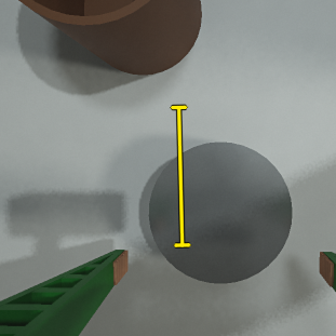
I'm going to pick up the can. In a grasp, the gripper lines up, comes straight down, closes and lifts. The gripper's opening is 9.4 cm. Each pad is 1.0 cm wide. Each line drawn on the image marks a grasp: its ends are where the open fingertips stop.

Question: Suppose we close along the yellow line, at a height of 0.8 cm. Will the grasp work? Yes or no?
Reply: No
